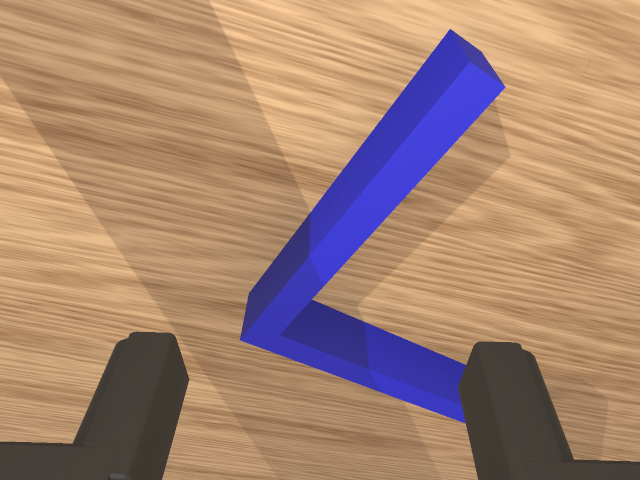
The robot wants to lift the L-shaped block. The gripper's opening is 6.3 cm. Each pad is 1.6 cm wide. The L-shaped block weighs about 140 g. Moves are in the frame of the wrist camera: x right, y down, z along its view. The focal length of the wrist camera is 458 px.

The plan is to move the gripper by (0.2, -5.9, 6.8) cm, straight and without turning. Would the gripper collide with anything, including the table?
Yes.

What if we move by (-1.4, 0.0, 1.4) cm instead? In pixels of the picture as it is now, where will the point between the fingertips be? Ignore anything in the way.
(266, 347)

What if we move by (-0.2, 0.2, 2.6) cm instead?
(316, 343)

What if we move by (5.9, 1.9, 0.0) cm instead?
(587, 448)

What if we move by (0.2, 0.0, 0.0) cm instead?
(331, 361)

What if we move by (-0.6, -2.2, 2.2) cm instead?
(300, 258)

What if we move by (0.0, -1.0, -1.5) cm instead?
(324, 332)

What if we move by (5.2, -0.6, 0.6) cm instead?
(543, 328)

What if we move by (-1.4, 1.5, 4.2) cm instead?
(278, 375)
